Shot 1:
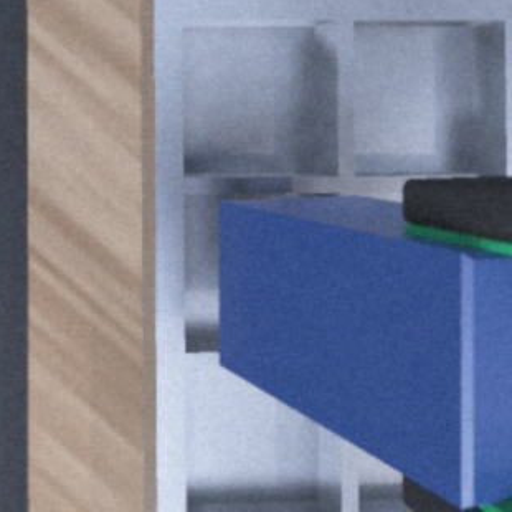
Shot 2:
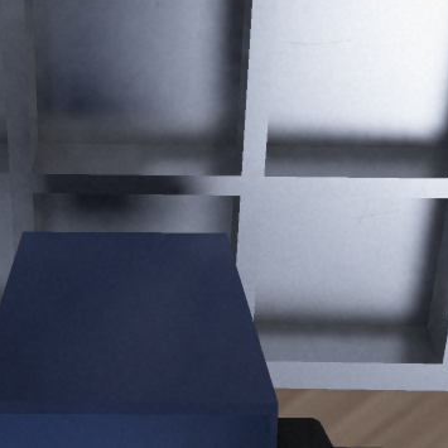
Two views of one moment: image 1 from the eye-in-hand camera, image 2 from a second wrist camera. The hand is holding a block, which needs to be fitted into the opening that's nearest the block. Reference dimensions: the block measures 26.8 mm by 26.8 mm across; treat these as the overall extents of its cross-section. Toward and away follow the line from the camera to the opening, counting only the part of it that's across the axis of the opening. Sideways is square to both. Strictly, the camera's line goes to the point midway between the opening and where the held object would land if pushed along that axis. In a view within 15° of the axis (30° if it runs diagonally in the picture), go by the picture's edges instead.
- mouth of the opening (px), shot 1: (262, 272)
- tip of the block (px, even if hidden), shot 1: (286, 276)
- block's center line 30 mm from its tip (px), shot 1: (435, 327)
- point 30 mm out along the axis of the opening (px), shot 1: (344, 315)
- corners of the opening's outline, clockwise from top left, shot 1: (183, 194), (338, 193), (340, 350), (184, 353)
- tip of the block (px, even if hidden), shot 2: (124, 325)
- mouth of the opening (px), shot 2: (135, 280)
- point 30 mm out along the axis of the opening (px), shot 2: (133, 430)
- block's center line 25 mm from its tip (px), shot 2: (123, 419)
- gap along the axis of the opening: 10 mm
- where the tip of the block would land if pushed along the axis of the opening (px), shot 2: (125, 279)
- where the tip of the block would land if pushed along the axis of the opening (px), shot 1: (262, 264)
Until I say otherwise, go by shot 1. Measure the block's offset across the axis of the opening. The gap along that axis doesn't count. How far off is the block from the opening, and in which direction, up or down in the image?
1 mm up
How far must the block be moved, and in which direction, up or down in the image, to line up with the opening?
1 mm down
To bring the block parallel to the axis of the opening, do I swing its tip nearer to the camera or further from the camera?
further
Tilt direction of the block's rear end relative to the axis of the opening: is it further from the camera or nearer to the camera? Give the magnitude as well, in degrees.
further, 13°
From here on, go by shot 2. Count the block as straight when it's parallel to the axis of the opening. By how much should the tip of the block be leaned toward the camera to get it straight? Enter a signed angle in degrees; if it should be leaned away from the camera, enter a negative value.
14°
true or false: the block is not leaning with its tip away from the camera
false
